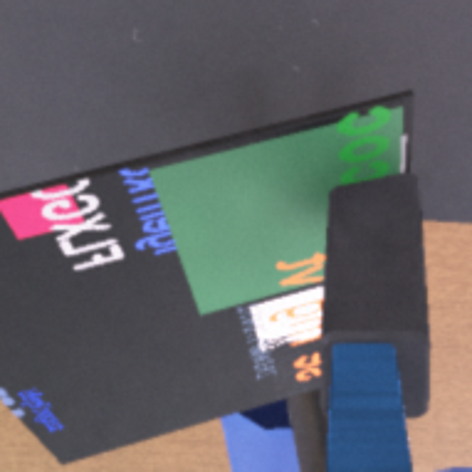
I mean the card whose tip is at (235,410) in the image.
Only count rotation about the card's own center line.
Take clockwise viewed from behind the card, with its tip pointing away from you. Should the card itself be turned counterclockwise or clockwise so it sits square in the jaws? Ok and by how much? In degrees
clockwise, 16 degrees
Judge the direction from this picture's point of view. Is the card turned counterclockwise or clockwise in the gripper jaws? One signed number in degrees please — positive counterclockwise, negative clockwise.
16
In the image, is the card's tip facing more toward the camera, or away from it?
away
